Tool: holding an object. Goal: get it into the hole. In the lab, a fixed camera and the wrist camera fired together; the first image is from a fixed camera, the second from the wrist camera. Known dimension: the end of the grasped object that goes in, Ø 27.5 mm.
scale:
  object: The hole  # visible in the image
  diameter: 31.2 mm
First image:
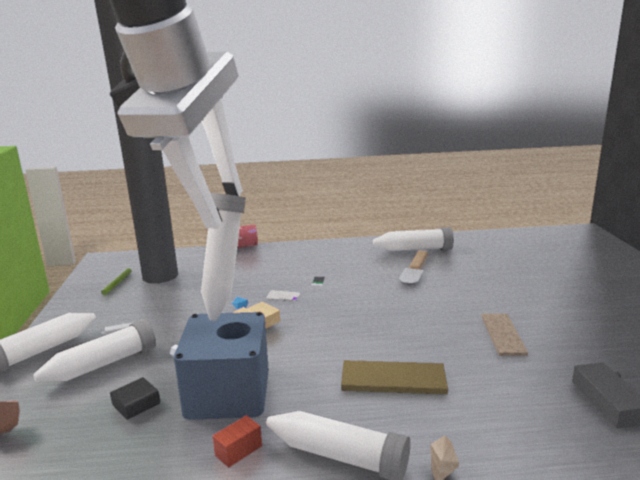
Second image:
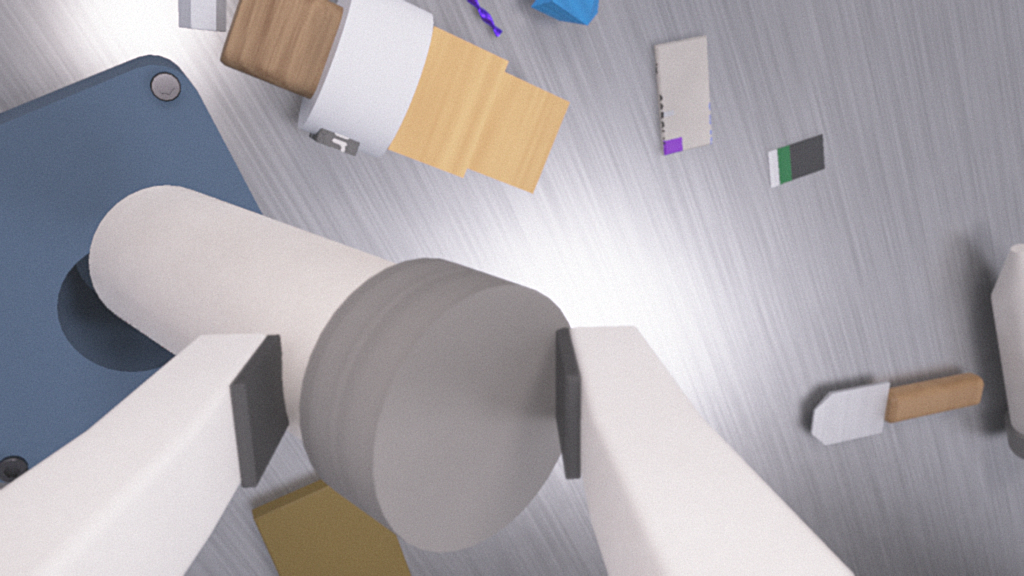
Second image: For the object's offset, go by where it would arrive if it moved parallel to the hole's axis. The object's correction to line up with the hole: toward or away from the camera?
Away
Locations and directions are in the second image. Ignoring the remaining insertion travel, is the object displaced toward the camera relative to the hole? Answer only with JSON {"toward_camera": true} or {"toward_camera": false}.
{"toward_camera": true}
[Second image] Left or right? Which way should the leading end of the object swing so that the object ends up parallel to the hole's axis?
Right
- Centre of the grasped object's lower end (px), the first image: (213, 320)
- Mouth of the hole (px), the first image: (233, 330)
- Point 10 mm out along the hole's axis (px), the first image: (232, 320)
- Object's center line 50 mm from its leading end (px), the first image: (219, 265)
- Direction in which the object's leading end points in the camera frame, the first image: [-0.12, 0.99, 0.02]
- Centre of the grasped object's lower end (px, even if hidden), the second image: (115, 232)
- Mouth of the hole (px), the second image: (135, 307)
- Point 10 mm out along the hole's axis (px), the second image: (134, 321)
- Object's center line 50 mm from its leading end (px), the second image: (228, 289)
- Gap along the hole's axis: 8 mm
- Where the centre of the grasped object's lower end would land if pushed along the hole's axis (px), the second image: (116, 223)
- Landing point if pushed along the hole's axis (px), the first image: (214, 327)
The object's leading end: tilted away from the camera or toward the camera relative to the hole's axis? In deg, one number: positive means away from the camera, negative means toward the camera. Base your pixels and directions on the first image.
-18
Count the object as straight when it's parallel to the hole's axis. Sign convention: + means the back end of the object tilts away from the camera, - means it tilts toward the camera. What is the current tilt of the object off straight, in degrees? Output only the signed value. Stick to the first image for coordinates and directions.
+18
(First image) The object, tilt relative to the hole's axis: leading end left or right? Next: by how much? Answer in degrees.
Left, 12°
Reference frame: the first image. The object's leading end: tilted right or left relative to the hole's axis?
Left
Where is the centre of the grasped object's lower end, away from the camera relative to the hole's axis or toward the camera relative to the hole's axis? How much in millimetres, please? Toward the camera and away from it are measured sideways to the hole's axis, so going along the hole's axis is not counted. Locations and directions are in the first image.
Away, 9 mm
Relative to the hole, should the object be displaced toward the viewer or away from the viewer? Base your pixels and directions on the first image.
Toward the viewer
